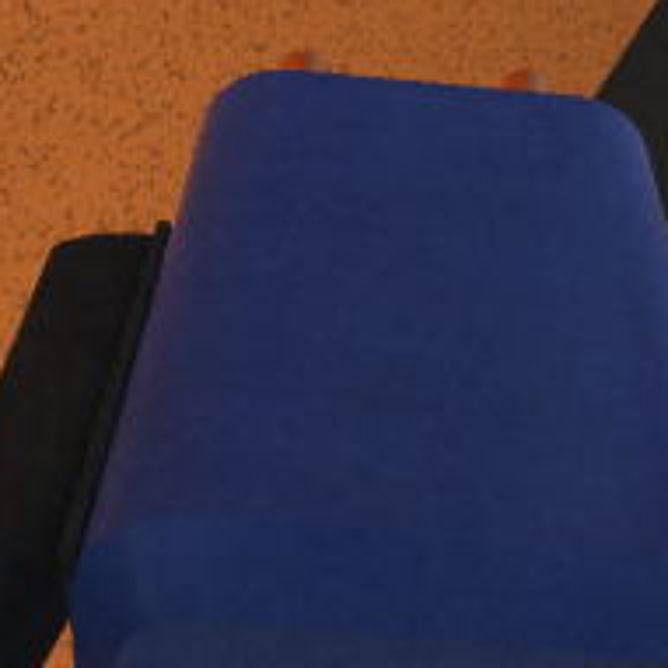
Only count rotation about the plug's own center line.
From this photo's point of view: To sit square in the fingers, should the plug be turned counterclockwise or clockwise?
Counterclockwise

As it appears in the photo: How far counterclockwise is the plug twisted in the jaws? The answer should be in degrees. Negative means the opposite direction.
-6

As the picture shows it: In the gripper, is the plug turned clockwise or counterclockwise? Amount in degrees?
Clockwise, 6°

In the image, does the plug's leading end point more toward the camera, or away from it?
Away

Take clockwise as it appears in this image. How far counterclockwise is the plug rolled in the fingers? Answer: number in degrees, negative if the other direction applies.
-6
